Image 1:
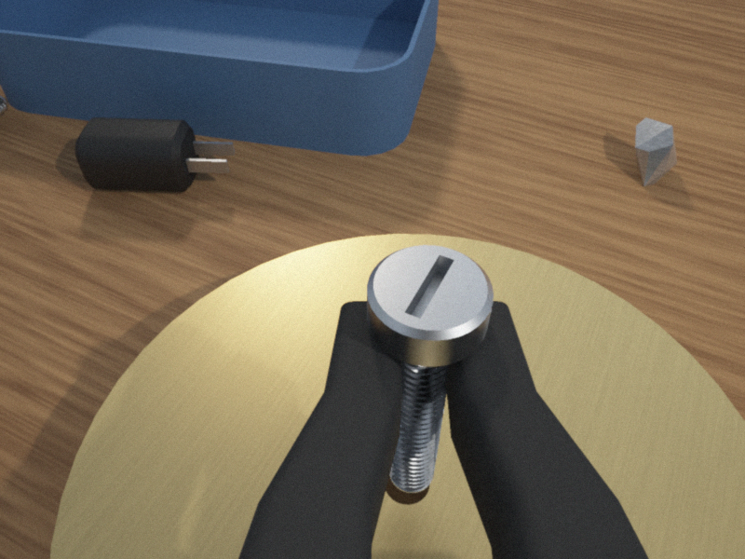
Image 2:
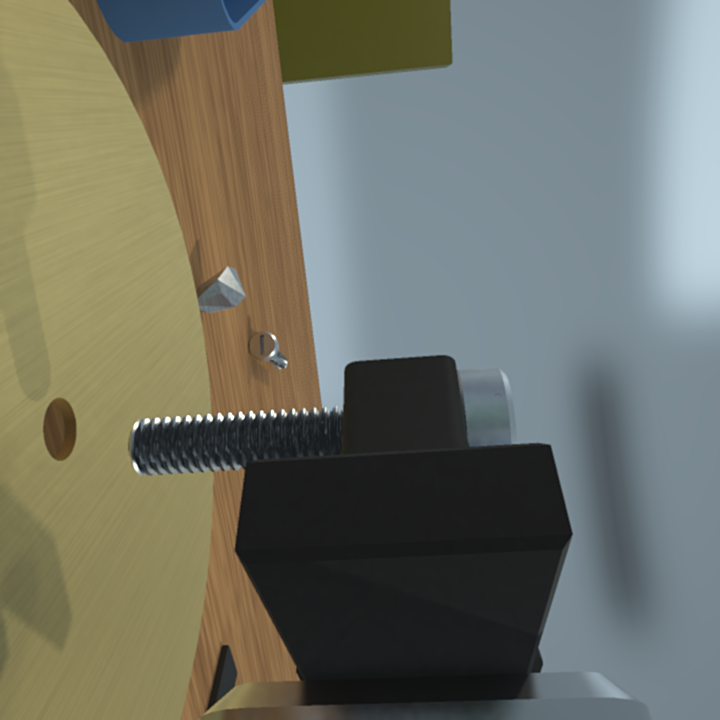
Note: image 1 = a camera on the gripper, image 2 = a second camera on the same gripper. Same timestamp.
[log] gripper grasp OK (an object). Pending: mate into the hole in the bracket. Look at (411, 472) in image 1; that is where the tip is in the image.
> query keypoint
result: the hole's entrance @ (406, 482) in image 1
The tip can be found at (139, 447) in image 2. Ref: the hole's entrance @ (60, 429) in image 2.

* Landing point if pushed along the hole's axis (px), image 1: (408, 501)
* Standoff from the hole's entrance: 15.5 mm
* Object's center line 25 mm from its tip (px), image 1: (417, 414)
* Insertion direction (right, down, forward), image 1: [0.00, 0.67, 0.74]

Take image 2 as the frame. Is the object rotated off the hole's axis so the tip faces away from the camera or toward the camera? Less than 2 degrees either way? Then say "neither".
neither

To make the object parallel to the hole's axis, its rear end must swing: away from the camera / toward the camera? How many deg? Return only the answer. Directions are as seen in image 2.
0 degrees
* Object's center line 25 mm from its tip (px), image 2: (283, 438)
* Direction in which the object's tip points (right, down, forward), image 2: [-0.99, 0.07, 0.08]

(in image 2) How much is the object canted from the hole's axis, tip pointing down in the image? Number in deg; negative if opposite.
0

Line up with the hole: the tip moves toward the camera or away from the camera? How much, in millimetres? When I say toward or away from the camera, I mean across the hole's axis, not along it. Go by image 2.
2.8 mm away
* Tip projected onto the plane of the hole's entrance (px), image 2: (52, 452)
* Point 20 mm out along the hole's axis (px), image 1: (410, 442)
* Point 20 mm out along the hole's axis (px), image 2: (170, 422)
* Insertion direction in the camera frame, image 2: [-0.99, 0.07, 0.08]
